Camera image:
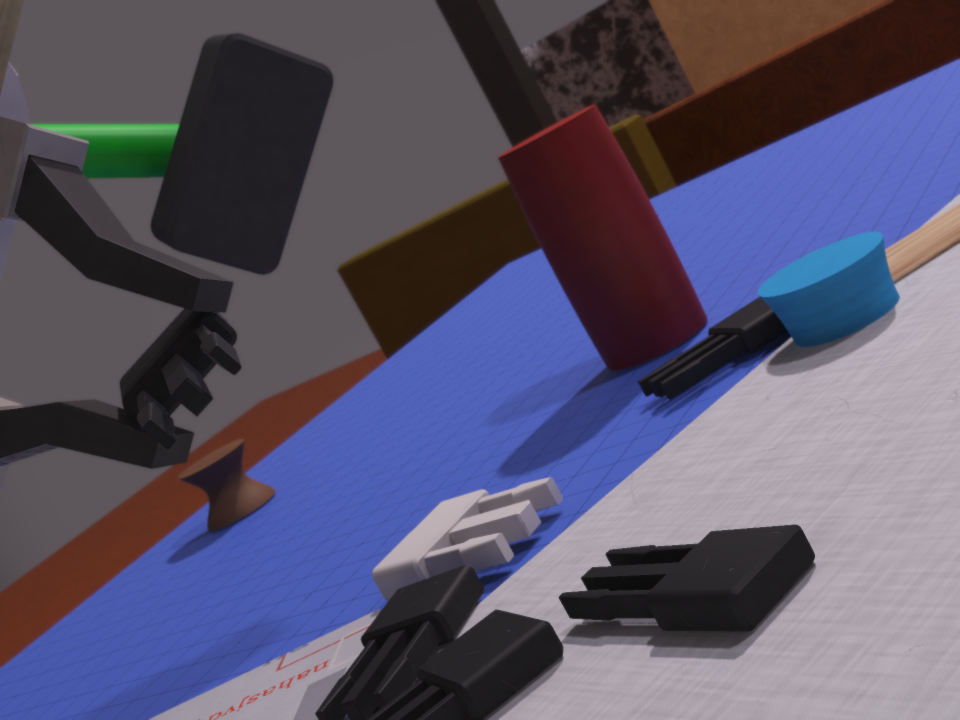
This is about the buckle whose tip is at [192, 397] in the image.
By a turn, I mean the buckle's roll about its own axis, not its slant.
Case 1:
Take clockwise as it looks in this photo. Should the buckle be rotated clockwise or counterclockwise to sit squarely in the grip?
counterclockwise
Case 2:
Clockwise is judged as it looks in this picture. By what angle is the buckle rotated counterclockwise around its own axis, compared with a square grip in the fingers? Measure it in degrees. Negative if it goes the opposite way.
-27
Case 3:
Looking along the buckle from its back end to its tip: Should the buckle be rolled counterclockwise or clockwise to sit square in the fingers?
clockwise
